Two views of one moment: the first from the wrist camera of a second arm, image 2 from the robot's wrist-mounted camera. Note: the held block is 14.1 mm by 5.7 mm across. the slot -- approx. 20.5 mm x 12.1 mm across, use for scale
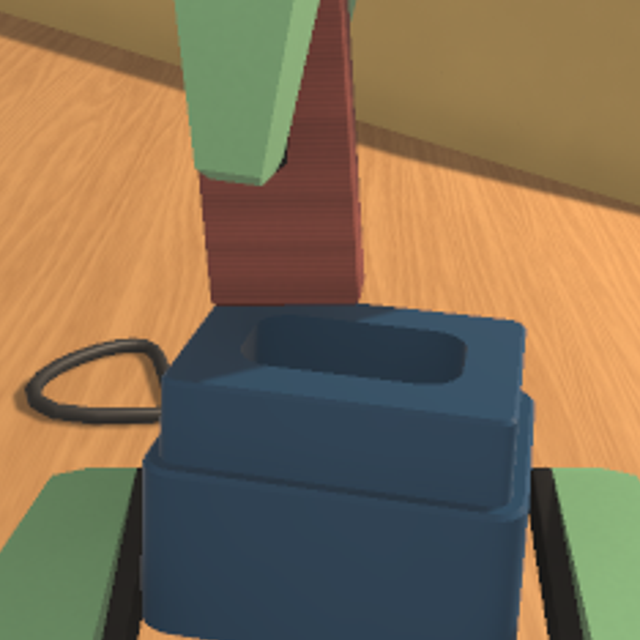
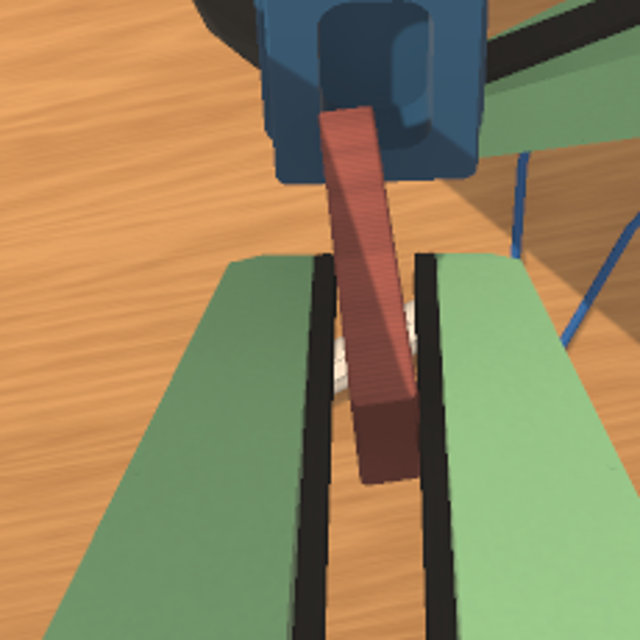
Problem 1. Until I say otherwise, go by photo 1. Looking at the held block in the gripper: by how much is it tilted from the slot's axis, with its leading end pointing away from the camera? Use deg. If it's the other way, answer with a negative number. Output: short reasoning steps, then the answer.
If it were straight, the held block would be seen about 68° from end-on
It's seen about 65° from end-on
Its tail end leans 68 - 65 = 3° nearer to the camera, so its leading end points further from the camera
Answer: +3

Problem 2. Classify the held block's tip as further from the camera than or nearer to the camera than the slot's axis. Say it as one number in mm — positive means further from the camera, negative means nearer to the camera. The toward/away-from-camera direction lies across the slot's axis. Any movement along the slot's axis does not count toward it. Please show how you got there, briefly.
Photo 1: leading end at (289, 294), slot at (355, 347)
Photo 2: leading end at (349, 151), slot at (376, 78)
Let g be the gap along the axis, d the offset away from photo 1's camera, and s the offset to the right in photo 1
s ≈ -6.5 mm
In photo 1 it looks 4.6 mm out along the axis: 0.91 g + 0.41 d + 0.01 s = 4.6
In photo 2 it looks -3.3 mm across the axis (right is positive): -0.99 d - 0.14 s = -3.3
Solving: g = 3.2 mm, d = 4.3 mm
Answer: +4.3

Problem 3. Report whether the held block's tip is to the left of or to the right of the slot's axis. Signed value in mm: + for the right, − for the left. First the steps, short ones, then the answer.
Leading end at (289, 294), slot at (355, 347)
Gap along the axis ≈ 3.3 mm
Pushed straight in, it lands at (287, 326)
Its miss has a component of 68.5 px to the left
Scale that way ≈ 10.58 px/mm
Offset = 68.5 / 10.58 = 6.5 mm
Answer: -6.5

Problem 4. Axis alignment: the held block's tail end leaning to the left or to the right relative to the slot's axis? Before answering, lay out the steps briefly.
Leading end at (289, 294)
10 mm back along its center line: (281, 196)
If it were straight, that would be at (293, 194)
The difference has a component of 11.3 px to the left
At about 10.71 px/mm, that's 11.3 / 10.71 = 1.1 mm
Its tail end leans asin(1.1 / 10) = 6° that way, so its leading end points to the right
Answer: left
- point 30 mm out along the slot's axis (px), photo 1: (372, 28)
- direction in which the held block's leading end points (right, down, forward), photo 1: [0.06, 0.96, 0.29]
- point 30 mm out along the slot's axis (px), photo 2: (390, 310)
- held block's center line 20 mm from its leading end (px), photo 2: (371, 315)
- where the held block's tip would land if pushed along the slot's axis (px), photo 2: (348, 129)

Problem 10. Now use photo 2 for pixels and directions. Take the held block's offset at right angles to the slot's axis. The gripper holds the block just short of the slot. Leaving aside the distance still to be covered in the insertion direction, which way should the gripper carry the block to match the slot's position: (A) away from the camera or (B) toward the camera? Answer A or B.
B

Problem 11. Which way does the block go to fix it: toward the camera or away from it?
Toward the camera, 7.0 mm.

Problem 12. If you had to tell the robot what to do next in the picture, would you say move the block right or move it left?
I'd say move it right.

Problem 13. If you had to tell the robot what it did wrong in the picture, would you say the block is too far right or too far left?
I'd say it's too far left.
